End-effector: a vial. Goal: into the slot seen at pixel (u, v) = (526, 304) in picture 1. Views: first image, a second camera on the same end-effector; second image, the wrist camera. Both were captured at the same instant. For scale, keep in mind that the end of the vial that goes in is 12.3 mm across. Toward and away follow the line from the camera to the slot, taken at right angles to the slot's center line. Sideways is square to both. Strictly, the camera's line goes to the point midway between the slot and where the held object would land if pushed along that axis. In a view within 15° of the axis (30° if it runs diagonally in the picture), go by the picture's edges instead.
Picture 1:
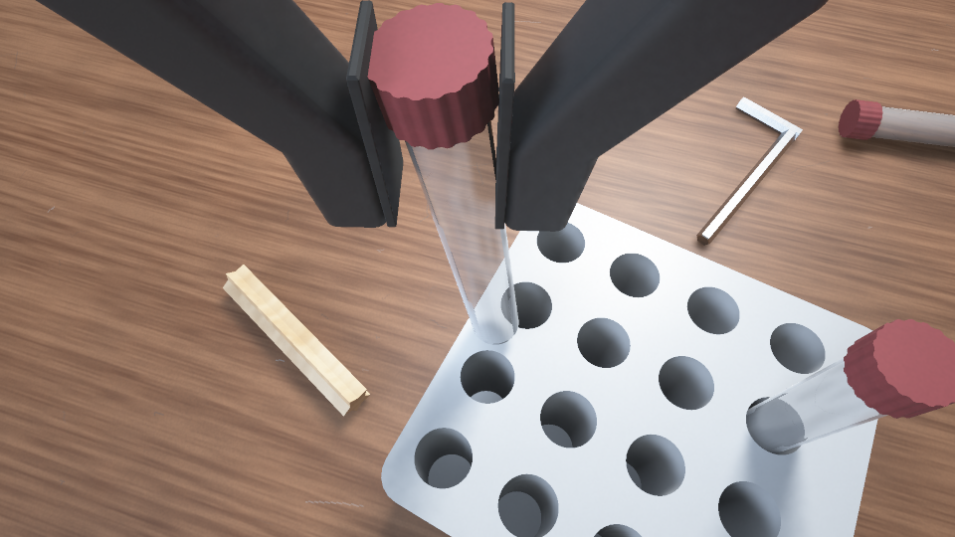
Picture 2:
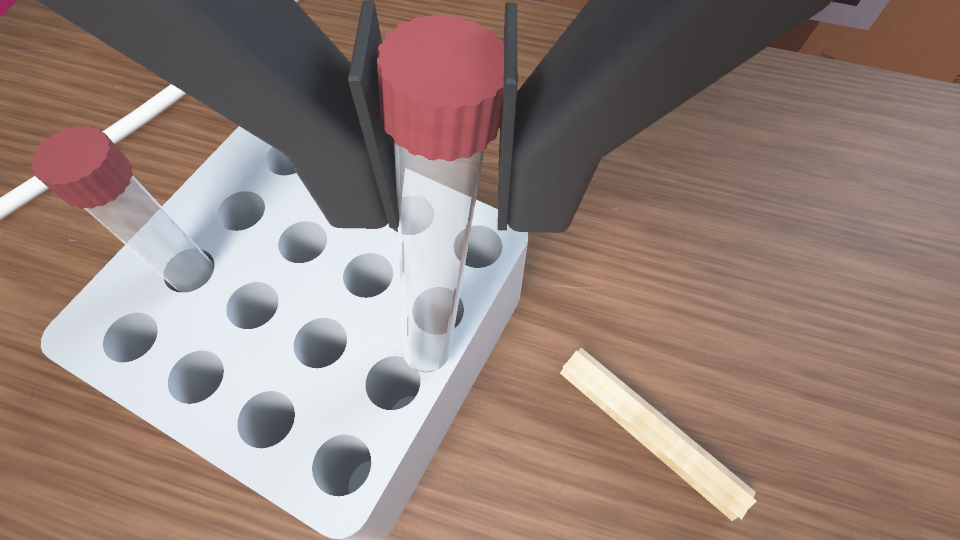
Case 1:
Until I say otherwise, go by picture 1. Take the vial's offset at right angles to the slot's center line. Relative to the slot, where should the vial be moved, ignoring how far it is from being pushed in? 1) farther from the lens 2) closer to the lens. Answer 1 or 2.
1

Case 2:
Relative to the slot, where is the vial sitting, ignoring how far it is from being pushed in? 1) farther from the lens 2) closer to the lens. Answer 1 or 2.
2

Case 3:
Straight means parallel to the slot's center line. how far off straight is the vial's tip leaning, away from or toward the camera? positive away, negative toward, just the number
+3°

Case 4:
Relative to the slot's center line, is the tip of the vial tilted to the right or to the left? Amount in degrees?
6° right

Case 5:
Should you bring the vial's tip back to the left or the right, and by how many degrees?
The left, 6°
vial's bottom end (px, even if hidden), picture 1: [495, 323]
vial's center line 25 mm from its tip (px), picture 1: [486, 286]
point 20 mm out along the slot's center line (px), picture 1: [532, 272]
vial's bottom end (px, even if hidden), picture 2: [426, 350]
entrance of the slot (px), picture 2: [393, 382]
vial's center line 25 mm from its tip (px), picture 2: [429, 310]
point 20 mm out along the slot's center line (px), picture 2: [380, 358]
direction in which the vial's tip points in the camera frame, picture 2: [-0.11, 0.48, 0.87]
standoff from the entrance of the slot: 4.0 mm
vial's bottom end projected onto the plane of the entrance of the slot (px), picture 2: [427, 355]
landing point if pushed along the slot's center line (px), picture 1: [495, 329]

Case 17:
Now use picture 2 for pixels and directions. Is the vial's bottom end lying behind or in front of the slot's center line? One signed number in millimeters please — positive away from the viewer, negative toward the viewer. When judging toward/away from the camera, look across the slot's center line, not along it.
3.2

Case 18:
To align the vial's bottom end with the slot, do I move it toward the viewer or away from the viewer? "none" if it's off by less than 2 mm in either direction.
toward

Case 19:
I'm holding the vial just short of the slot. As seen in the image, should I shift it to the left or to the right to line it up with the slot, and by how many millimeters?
To the left, 10.9 mm

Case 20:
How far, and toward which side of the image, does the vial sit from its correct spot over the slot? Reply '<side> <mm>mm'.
right 10.9mm
